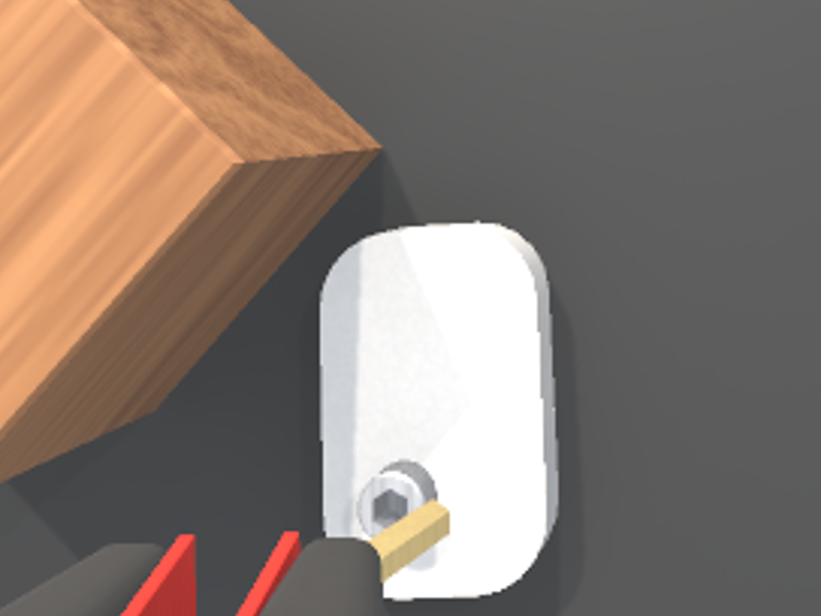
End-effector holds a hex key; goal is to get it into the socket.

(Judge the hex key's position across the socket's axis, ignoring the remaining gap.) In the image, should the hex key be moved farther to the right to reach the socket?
No

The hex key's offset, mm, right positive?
9 mm

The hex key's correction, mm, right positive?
-9 mm

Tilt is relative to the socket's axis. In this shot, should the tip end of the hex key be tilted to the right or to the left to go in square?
It should be tilted to the left.

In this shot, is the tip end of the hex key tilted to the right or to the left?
It's tilted to the right.

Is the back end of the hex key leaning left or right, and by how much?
Left, 7°

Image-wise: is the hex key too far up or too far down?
Too far up

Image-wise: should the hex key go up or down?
Down
